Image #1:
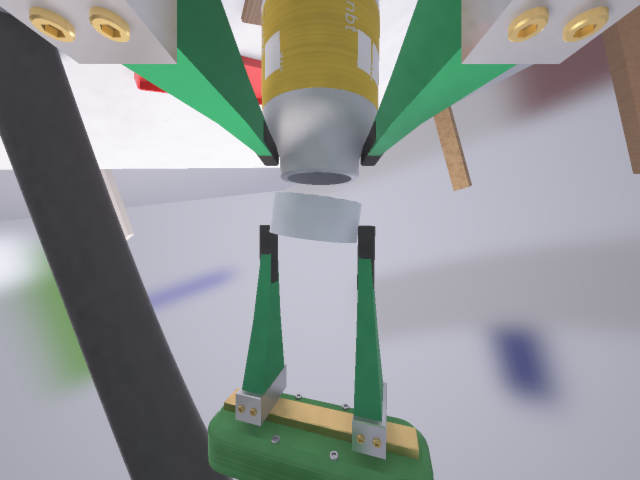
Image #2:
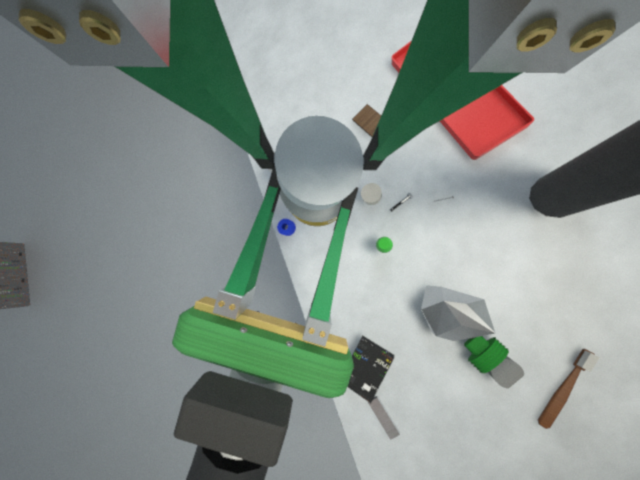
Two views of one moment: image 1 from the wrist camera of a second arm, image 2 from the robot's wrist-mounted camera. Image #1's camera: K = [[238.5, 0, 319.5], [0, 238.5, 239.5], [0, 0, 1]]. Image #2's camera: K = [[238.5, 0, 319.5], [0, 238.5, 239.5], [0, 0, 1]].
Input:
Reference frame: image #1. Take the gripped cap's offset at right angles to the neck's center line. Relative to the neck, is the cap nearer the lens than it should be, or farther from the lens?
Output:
Nearer
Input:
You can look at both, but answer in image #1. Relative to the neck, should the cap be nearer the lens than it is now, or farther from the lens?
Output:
Farther
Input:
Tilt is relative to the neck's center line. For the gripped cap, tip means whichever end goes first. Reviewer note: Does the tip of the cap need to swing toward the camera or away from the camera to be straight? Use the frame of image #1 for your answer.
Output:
The tip needs to swing 2° away from the camera.
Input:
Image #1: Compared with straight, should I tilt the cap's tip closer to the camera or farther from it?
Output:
Farther from the camera.
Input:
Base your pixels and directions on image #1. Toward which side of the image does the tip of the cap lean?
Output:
Right
